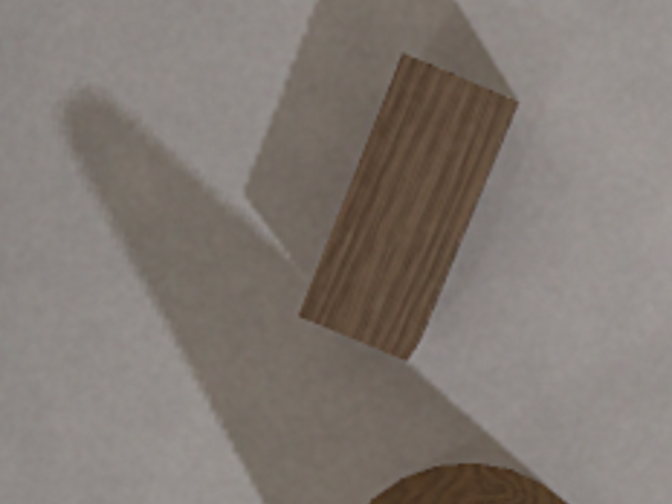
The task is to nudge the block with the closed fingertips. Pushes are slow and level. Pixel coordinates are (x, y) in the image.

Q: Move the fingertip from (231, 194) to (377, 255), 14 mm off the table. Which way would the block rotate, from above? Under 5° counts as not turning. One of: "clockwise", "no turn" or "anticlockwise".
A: anticlockwise
